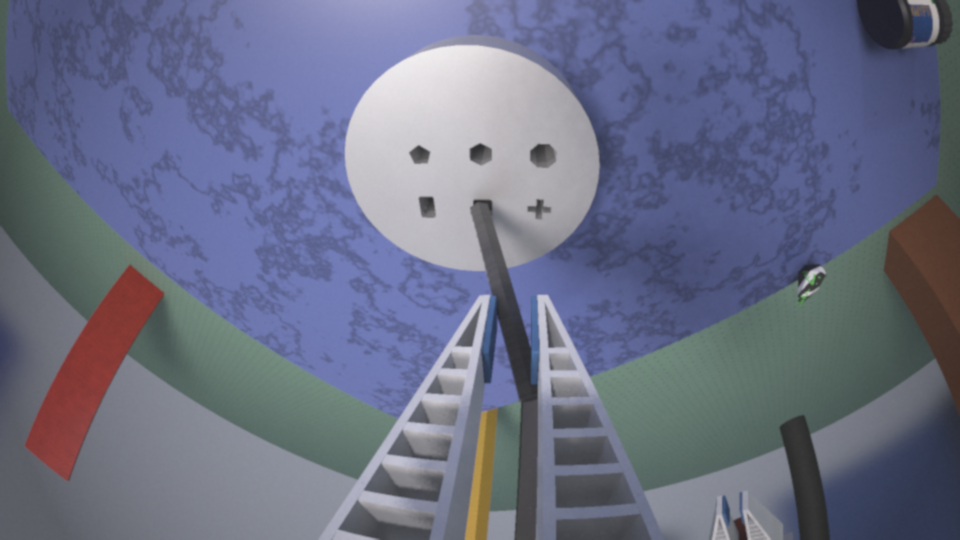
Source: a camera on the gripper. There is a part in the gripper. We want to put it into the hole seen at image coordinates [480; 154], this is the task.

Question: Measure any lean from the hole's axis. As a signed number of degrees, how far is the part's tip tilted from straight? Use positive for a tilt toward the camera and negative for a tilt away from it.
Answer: +9.6°

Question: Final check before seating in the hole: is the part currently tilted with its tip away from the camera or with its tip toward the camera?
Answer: It is tilted with its tip 9.6° toward the camera.

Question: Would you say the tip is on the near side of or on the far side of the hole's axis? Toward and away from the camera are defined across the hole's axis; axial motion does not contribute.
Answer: far side

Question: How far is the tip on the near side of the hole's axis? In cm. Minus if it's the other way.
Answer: -2.3

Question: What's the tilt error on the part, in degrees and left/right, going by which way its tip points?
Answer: 18.5° left

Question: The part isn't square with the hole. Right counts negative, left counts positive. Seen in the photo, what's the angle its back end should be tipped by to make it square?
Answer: 18.5°

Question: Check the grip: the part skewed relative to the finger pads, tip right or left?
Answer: left

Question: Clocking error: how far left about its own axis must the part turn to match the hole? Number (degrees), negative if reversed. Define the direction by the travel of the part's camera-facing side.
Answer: -3.2

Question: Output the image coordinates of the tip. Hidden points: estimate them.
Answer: (478, 208)

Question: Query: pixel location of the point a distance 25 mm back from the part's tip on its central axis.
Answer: (492, 255)

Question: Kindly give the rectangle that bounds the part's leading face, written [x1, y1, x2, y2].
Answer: [470, 202, 486, 214]

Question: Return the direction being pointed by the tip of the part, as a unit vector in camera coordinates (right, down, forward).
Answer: [-0.20, -0.82, 0.53]

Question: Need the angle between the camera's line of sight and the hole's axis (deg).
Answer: 25.6

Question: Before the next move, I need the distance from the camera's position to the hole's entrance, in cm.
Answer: 14.0 cm

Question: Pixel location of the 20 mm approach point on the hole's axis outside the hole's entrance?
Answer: (475, 179)

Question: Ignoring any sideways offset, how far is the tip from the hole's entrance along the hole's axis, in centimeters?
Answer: 0.3 cm

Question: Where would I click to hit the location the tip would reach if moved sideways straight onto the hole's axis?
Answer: (479, 158)

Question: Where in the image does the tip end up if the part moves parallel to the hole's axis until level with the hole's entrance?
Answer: (479, 204)
